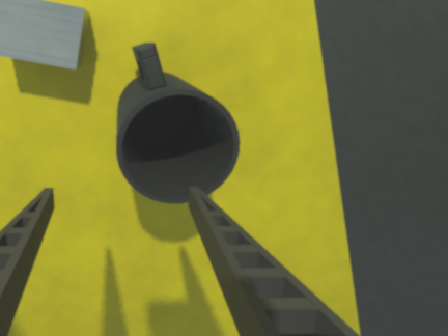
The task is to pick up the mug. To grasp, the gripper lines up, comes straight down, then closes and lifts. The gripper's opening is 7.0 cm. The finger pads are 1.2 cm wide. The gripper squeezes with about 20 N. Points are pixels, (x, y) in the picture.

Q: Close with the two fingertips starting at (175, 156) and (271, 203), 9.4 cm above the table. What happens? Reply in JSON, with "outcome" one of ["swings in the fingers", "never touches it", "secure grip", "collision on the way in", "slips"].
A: {"outcome": "never touches it"}
